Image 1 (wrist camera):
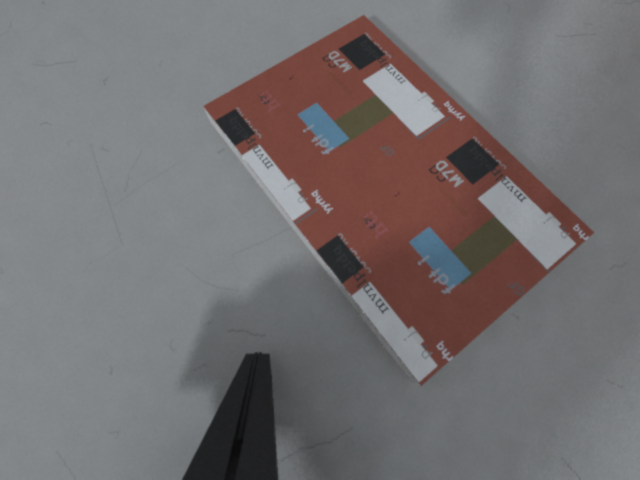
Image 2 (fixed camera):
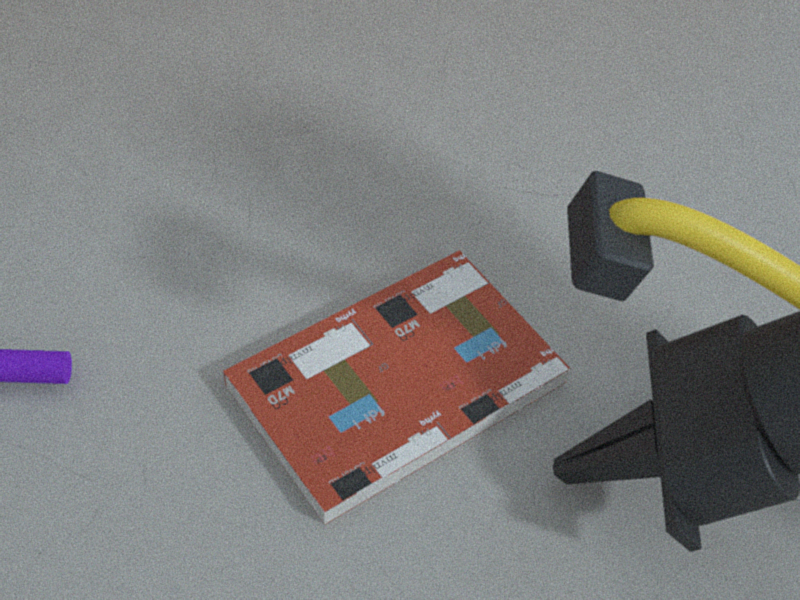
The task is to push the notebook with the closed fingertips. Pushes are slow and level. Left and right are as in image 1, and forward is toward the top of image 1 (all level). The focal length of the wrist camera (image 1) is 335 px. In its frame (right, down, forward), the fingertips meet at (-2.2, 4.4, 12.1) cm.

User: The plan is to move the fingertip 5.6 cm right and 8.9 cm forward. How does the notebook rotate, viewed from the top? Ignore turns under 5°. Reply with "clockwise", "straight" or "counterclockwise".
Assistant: straight

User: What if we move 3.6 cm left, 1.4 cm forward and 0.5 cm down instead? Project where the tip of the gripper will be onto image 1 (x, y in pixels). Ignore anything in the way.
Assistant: (171, 323)
